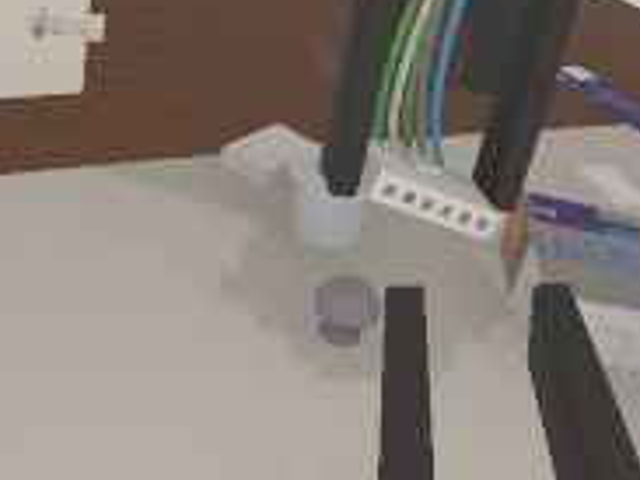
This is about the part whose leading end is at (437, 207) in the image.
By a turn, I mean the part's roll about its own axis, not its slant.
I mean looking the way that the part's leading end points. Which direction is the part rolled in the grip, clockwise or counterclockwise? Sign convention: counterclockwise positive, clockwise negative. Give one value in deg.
15.5
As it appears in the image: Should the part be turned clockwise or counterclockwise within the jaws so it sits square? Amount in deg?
15.5 deg counterclockwise
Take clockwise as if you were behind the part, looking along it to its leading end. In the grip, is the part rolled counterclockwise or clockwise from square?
Counterclockwise
